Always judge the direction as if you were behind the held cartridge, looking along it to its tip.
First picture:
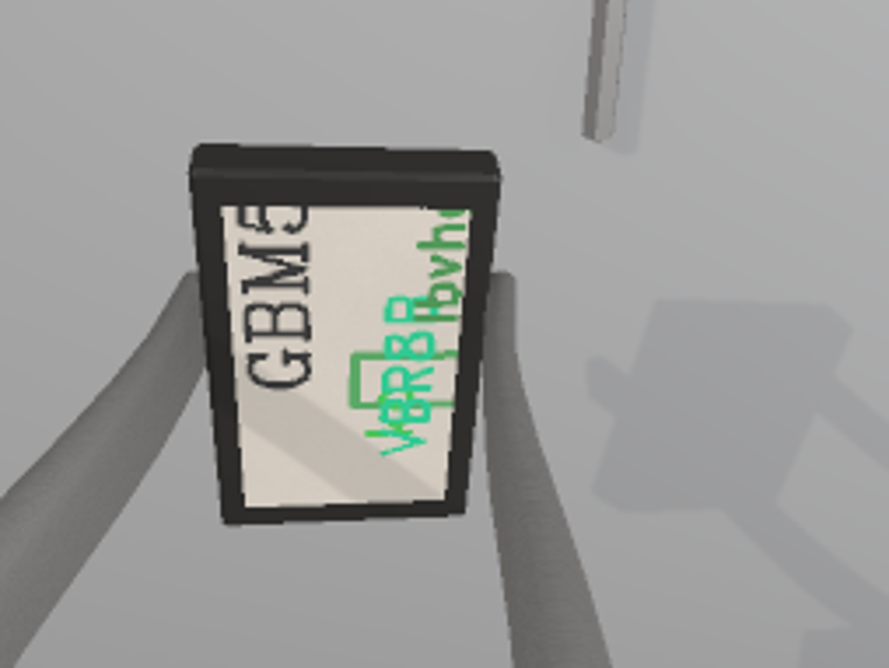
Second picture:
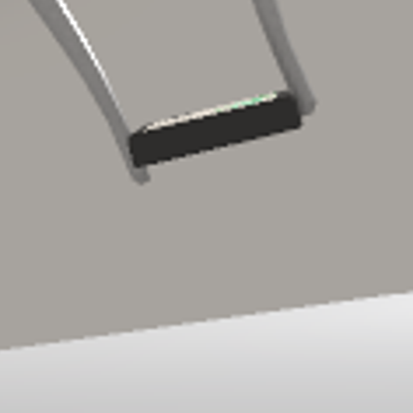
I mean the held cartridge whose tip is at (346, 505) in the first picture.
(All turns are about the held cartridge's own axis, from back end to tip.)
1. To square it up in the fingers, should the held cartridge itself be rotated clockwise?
yes
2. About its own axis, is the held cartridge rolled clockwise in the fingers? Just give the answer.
no
